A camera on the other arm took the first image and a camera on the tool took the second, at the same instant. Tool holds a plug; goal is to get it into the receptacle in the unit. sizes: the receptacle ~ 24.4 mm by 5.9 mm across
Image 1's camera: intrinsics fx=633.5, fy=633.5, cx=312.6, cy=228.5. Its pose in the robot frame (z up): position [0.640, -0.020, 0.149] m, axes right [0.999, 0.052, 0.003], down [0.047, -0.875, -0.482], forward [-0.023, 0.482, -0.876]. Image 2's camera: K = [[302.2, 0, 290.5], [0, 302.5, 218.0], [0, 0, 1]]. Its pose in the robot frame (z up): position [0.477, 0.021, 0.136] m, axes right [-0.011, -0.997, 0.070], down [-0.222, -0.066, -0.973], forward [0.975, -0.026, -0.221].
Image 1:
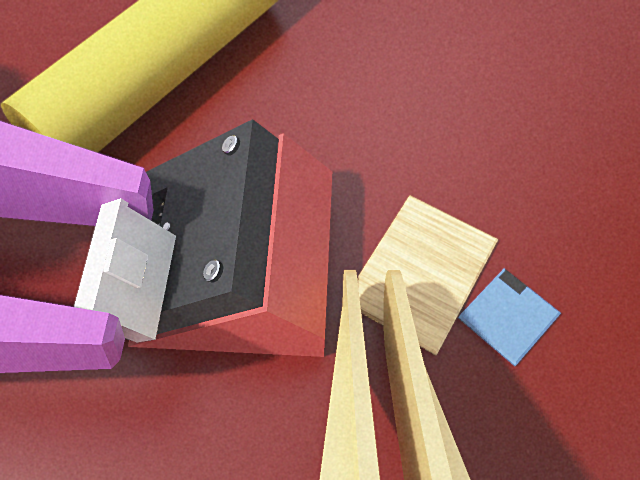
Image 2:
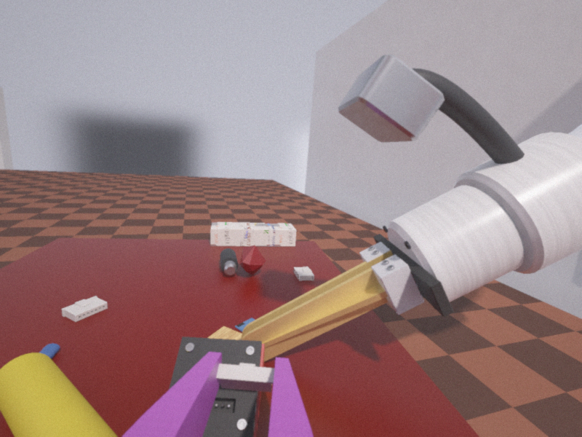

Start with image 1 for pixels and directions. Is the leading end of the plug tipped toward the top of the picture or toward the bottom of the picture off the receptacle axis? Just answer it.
Down

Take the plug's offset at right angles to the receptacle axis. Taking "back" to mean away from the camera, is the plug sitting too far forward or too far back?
too far forward

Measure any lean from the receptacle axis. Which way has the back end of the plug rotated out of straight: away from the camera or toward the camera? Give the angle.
Toward the camera, 4°

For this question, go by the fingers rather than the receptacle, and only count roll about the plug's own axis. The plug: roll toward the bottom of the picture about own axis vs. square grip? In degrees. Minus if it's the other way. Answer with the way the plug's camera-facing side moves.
0

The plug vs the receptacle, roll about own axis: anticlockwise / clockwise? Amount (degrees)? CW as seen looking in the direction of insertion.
Clockwise, 2°

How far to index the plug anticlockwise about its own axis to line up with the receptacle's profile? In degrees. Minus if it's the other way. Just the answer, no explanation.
+2

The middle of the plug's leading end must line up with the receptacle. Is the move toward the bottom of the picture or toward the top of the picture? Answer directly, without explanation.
Up

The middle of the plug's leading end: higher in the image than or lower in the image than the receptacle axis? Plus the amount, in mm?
Lower, 10.4 mm
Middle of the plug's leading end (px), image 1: [157, 288]
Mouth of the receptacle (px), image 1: [151, 233]
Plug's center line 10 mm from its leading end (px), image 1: [122, 270]
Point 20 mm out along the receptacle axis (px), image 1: [79, 196]
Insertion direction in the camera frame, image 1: [0.62, 0.41, 0.67]
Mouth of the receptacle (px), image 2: [209, 404]
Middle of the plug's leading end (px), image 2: [247, 384]
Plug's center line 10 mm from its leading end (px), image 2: [246, 377]
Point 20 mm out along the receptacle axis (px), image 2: [202, 397]
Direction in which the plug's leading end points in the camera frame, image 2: [-0.06, 0.69, 0.72]
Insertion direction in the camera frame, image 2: [-0.06, 0.62, 0.78]
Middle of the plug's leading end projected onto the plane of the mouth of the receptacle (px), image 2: [247, 384]
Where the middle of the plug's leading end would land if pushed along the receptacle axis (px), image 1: [164, 290]
